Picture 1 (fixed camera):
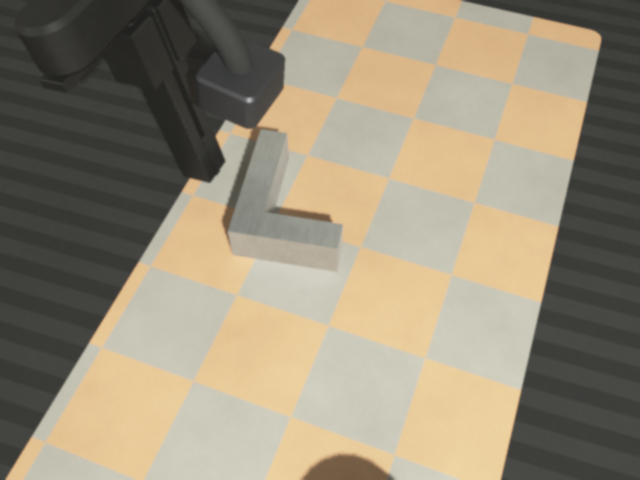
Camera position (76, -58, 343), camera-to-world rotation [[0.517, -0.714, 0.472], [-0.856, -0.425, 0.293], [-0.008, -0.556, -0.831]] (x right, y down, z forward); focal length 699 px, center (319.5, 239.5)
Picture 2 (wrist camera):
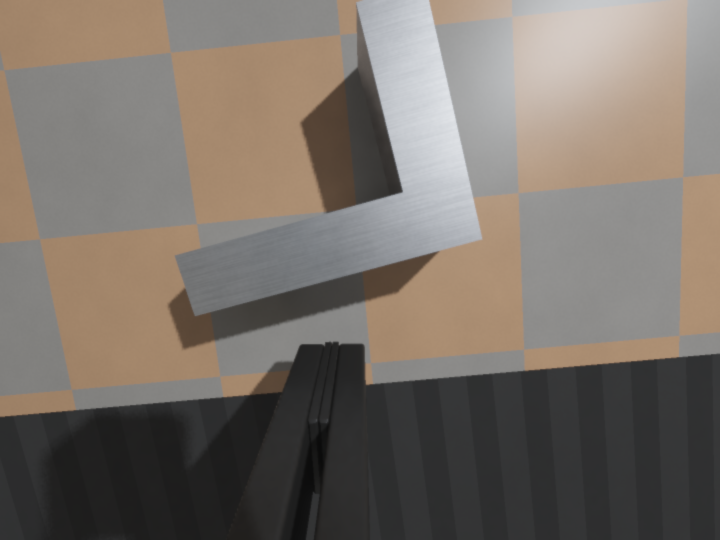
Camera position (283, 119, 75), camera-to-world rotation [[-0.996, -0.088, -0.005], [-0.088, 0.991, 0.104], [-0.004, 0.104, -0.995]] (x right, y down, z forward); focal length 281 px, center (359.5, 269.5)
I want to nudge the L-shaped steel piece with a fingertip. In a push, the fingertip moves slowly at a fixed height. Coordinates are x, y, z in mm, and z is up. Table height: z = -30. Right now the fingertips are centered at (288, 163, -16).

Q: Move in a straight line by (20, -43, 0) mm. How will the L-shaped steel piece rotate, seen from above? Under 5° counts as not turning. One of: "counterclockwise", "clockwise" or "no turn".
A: clockwise

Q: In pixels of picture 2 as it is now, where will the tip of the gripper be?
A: (281, 236)

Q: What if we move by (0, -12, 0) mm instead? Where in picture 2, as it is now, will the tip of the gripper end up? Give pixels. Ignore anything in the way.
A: (336, 334)

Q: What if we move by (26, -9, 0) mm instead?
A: (257, 337)

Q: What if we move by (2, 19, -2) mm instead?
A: (323, 419)
